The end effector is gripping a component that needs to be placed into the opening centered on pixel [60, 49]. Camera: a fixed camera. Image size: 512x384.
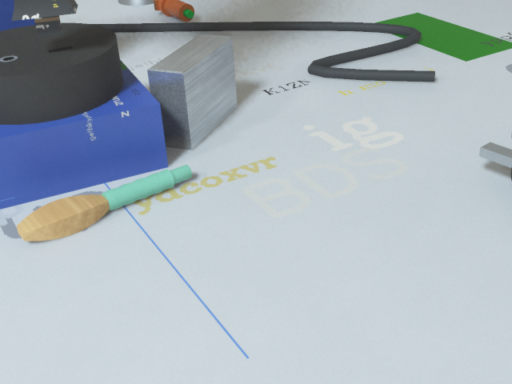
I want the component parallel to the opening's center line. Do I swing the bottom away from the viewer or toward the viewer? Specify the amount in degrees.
away, 3°

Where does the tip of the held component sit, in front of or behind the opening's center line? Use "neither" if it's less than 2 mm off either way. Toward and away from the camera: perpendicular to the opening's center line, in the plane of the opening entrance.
in front

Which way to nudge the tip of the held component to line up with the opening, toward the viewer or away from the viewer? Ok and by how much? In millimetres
away, 7.9 mm

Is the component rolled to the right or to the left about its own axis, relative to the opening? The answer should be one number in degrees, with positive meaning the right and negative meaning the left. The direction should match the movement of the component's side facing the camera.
-14

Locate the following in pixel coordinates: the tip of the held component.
[50, 35]

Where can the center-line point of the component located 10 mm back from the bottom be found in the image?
[45, 9]

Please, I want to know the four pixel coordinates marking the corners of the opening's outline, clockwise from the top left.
[47, 50], [72, 45], [74, 48], [49, 53]

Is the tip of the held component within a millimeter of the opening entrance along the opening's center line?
no

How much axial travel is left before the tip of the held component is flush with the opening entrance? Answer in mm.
8.6 mm

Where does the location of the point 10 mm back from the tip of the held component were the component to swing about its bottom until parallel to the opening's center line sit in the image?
[45, 9]

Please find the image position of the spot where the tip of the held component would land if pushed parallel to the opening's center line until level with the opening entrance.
[55, 56]
